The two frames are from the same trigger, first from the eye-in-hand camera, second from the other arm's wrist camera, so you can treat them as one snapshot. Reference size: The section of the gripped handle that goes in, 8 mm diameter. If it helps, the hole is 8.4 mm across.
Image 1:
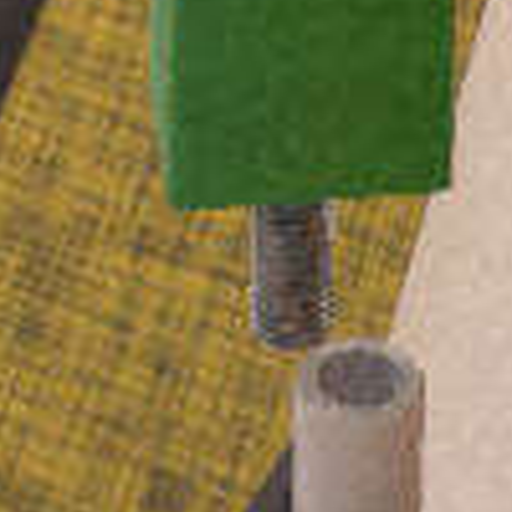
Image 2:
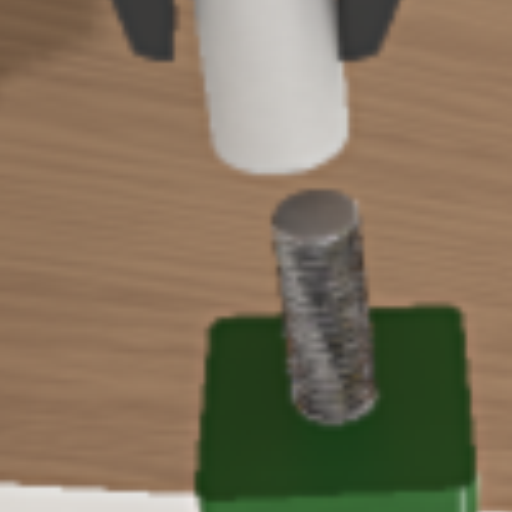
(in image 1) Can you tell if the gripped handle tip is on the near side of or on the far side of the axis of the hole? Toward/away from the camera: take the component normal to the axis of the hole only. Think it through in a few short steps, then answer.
Image 1: leading end at (290, 328), hole at (360, 377)
Image 2: leading end at (315, 213), hole at (281, 137)
Let g be the gap along the axis, d the offset away from image 1's camera, and s the offset to the right in image 1
s ≈ -6.7 mm
In image 1 it looks 4.1 mm out along the axis: 0.8 g + 0.6 d + 0.01 s = 4.1
In image 2 it looks 2.2 mm across the axis (right is positive): 1.0 d - 0.09 s = 2.2
Solving: g = 4.0 mm, d = 1.6 mm
Answer: far side
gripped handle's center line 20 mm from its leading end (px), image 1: (293, 139)
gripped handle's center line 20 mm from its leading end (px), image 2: (333, 386)
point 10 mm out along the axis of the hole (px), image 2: (291, 226)
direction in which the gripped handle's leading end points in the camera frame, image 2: [-0.10, -0.86, -0.50]
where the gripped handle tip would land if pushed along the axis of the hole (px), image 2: (311, 176)
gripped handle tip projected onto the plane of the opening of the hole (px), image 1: (290, 364)
